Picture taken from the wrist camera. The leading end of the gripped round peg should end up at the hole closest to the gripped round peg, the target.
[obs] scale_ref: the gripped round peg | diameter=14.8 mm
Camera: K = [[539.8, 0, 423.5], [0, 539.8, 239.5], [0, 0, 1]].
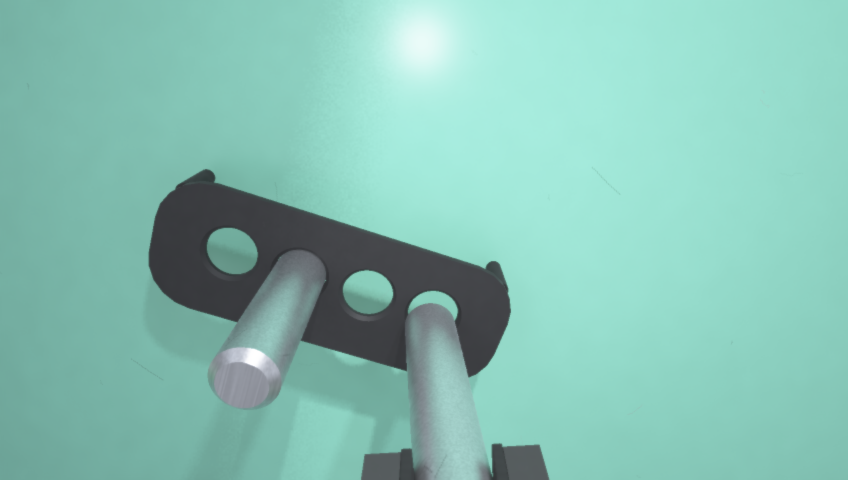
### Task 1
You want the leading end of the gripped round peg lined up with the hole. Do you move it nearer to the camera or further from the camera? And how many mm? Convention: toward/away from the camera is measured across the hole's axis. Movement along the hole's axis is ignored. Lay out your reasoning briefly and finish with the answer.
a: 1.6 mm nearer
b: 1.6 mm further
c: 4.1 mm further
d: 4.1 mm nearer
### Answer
Leading end at [429, 322], hole at [432, 315]
Gap along the axis ≈ 1.6 mm
Pushed straight in, it lands at [429, 320]
Its miss has a component of 4.7 px further from the camera
Scale that way ≈ 2.96 px/mm
Offset = 4.7 / 2.96 = 1.6 mm
Final answer: a
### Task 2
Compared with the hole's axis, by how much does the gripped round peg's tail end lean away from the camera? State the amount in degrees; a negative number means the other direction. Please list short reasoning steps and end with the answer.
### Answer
If it were straight, the gripped round peg would be seen about 29° from end-on
It's seen about 28° from end-on
Its tail end leans 29 - 28 = 1° nearer to the camera, so its leading end points further from the camera
Final answer: -1
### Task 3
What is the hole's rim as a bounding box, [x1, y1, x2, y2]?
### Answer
[408, 292, 457, 337]
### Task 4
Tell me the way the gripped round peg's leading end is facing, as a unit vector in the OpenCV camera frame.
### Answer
[-0.06, -0.33, 0.94]
